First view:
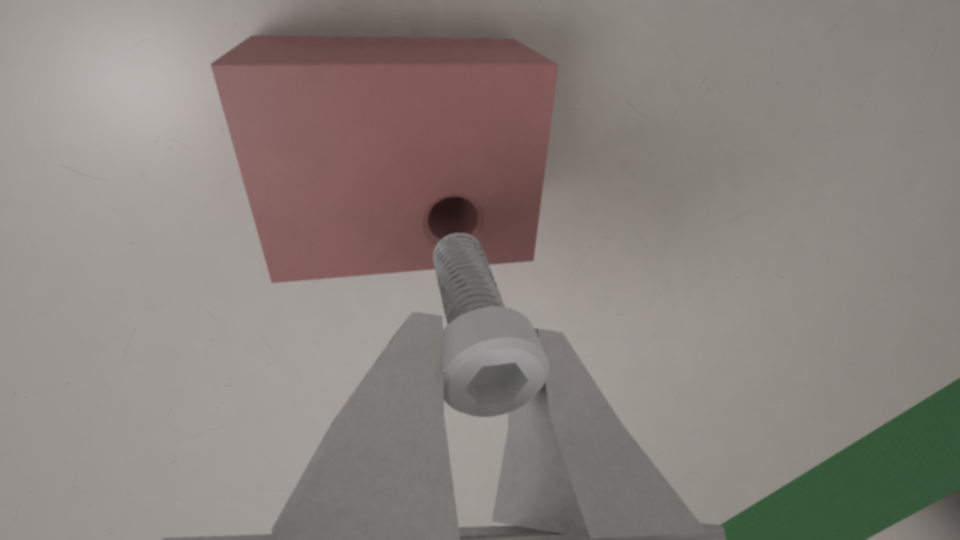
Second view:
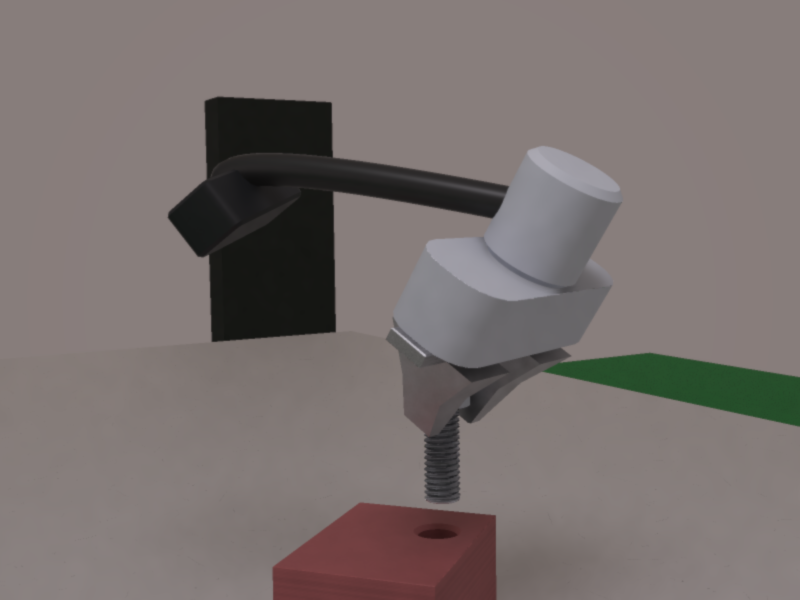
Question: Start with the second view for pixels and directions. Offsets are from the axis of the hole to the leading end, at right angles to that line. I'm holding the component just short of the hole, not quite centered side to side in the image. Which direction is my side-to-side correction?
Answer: Leftward.
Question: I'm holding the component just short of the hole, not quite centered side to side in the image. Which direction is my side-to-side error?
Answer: Rightward.
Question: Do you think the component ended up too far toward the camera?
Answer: Yes
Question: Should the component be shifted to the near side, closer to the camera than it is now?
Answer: No
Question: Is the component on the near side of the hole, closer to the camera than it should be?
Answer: Yes
